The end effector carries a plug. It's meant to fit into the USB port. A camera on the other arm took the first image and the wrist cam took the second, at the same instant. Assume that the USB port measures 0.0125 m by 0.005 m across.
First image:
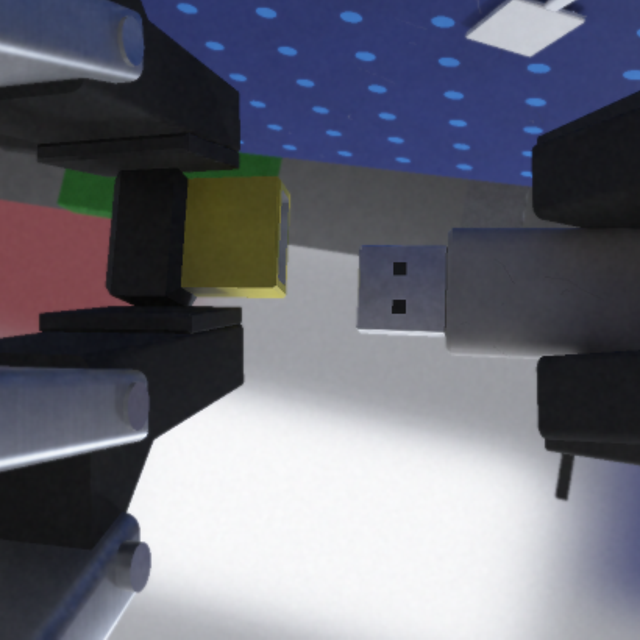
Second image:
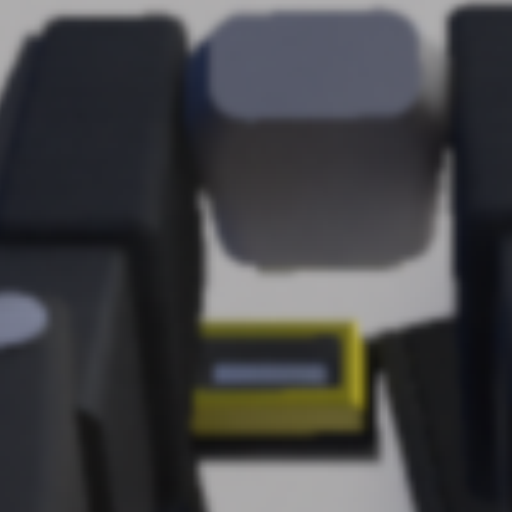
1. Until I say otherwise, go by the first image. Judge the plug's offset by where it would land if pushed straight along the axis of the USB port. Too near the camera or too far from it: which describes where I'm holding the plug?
Too far from it.
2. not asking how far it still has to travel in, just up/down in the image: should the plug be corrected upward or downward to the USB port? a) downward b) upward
b
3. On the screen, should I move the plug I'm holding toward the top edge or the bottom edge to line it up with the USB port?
top
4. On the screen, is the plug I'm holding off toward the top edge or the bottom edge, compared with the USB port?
bottom
